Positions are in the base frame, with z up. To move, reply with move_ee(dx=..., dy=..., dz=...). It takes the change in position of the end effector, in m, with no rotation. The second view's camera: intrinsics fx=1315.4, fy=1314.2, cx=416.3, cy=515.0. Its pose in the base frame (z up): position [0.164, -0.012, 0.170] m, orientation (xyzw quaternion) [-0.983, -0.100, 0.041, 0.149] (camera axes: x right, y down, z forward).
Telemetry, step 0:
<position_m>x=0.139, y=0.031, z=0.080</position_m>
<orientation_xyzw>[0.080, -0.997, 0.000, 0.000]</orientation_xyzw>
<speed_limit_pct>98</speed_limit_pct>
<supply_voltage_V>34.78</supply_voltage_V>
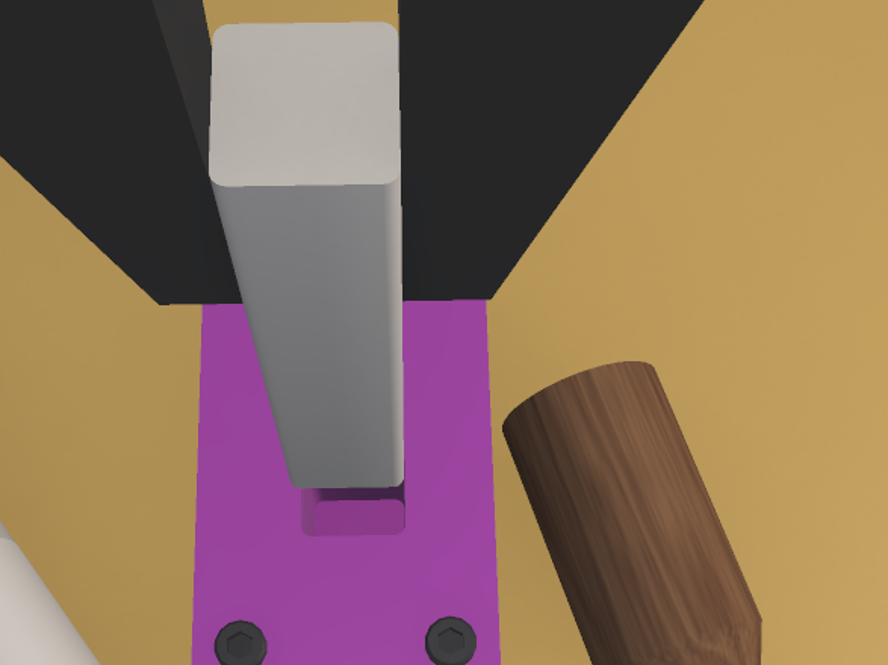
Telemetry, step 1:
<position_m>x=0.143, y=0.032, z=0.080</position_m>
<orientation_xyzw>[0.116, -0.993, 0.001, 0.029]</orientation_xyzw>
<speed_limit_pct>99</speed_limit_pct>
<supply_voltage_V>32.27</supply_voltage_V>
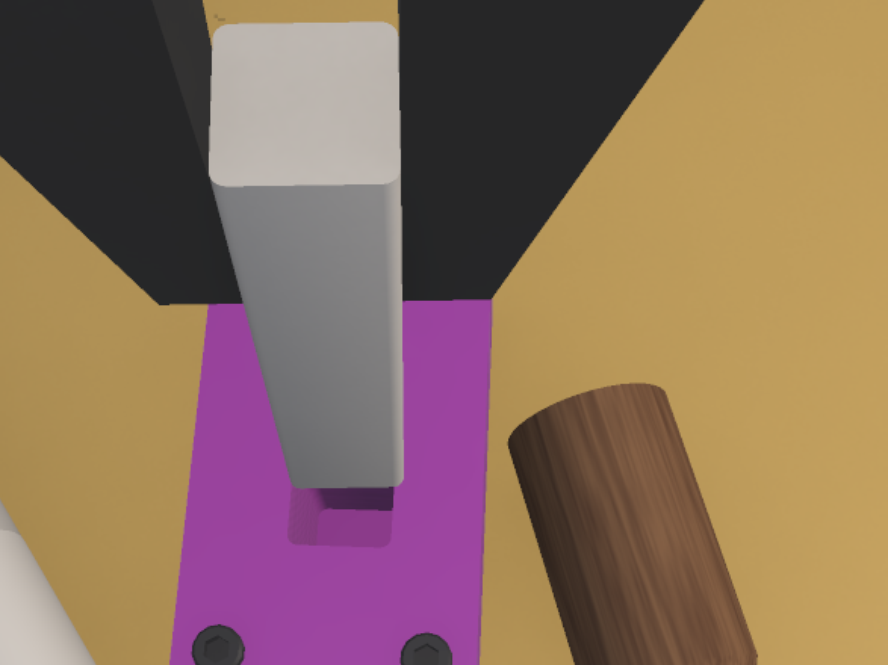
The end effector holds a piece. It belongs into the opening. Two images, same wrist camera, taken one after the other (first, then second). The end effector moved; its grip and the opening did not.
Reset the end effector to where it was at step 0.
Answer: move_ee(dx=-0.004, dy=-0.001, dz=0.000)
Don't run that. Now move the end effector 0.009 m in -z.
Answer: move_ee(dx=0.000, dy=0.000, dz=-0.009)
